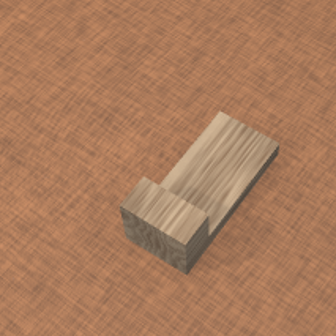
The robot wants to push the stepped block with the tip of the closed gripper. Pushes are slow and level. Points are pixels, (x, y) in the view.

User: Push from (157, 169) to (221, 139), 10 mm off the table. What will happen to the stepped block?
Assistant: It slides, and turns clockwise by about 15° (seen from above).
